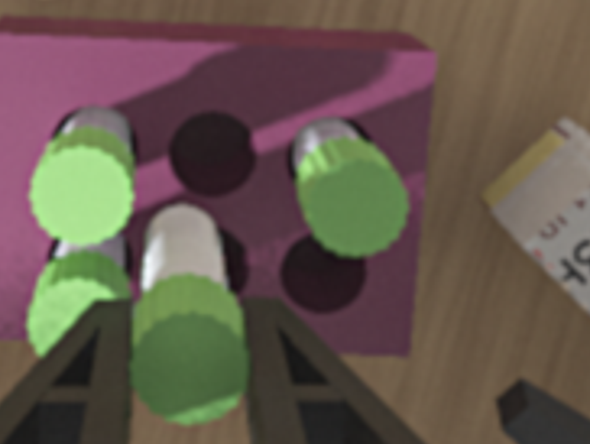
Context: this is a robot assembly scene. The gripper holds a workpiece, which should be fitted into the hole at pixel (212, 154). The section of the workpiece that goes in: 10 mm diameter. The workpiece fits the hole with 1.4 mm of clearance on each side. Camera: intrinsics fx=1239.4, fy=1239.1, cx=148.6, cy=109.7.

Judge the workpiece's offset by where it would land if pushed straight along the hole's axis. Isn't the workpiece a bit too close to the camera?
No

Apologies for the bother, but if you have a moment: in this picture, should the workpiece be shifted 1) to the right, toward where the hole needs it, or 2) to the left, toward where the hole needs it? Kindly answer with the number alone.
1
